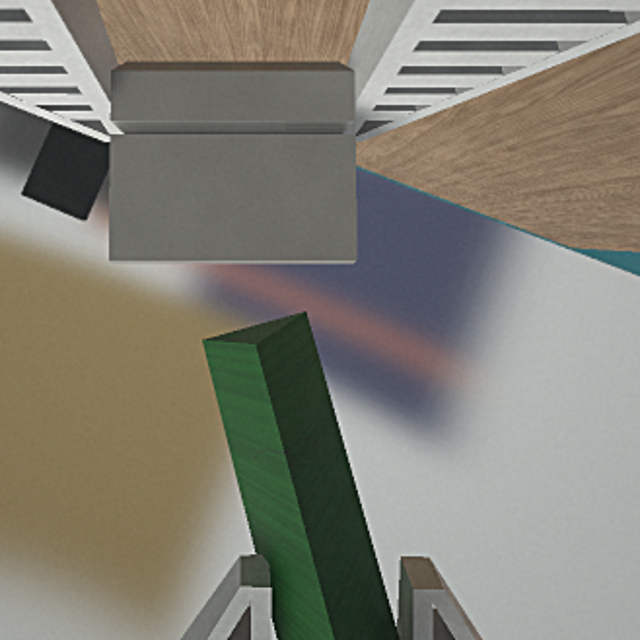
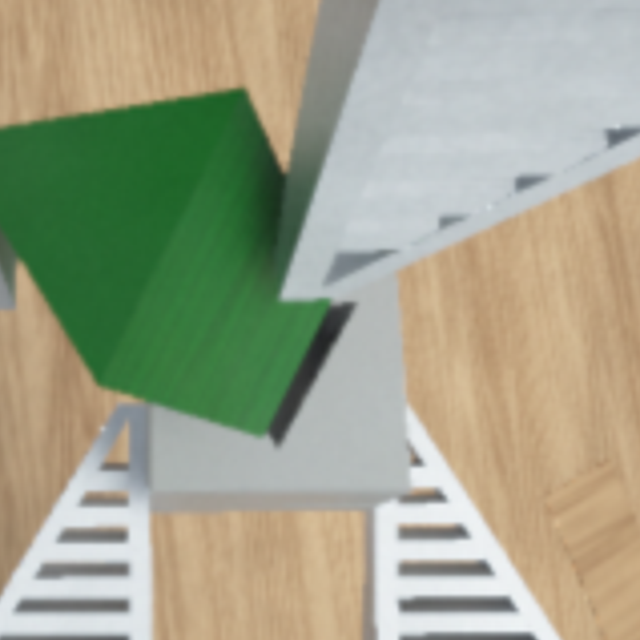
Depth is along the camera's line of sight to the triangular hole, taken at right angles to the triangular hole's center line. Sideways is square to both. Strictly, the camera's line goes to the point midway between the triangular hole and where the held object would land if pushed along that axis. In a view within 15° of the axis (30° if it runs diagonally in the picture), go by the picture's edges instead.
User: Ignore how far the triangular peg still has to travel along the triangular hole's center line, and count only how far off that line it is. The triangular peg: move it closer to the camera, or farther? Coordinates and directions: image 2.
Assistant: Farther
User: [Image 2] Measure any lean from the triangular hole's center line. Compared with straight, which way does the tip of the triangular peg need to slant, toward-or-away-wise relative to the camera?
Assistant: Toward the camera
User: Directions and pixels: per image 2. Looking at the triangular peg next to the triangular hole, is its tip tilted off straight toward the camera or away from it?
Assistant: Its tip is tilted off away from the camera.
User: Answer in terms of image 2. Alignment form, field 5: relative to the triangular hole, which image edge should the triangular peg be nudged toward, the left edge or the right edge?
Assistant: Right edge
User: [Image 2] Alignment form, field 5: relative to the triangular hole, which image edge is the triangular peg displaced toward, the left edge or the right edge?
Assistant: Left edge
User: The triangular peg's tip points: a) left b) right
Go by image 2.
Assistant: b
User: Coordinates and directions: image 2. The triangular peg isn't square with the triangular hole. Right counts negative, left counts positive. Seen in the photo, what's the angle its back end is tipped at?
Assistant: 11°
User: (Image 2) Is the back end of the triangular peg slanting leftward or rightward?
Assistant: It slants leftward.
